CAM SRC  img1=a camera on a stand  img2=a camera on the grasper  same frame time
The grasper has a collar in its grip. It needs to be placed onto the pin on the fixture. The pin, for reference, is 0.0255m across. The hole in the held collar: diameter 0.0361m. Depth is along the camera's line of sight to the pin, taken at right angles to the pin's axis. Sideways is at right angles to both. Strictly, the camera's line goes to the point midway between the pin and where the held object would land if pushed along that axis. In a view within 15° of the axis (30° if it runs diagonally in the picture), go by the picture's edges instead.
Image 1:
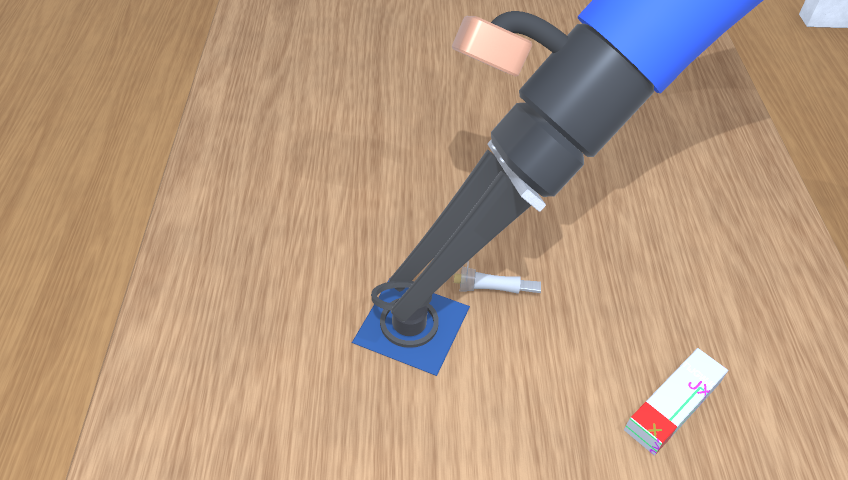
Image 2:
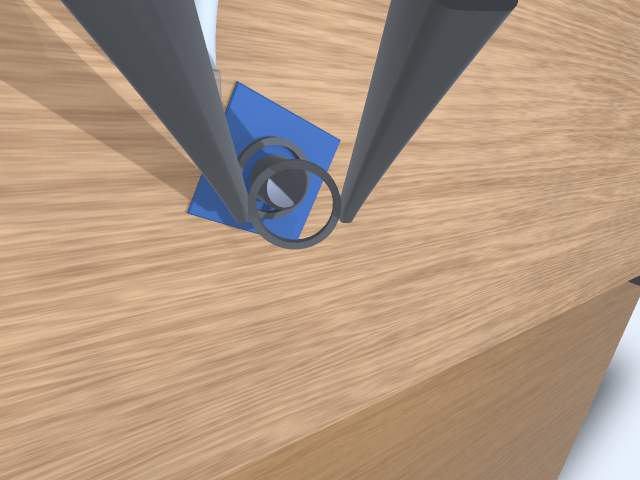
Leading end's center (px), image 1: (401, 297)
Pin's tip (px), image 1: (410, 308)
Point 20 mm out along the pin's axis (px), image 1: (410, 291)
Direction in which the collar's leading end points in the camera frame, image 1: [0.00, 0.94, 0.35]
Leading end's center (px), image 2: (294, 204)
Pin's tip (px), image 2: (287, 186)
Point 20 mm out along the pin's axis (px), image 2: (307, 196)
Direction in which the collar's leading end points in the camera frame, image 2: [-0.07, -0.41, 0.91]
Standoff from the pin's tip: 11 mm
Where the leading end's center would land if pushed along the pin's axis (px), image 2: (284, 198)
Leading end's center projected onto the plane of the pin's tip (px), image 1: (401, 306)

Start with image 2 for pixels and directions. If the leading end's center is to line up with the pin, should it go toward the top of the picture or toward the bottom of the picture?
Up

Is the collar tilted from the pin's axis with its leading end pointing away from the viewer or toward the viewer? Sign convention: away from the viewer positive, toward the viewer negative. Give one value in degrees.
23.4

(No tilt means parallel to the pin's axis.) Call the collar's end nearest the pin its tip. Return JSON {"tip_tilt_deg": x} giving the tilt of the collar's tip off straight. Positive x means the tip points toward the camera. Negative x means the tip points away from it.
{"tip_tilt_deg": -23.4}

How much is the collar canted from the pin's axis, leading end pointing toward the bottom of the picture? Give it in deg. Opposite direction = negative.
-15.0

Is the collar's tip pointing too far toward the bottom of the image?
No
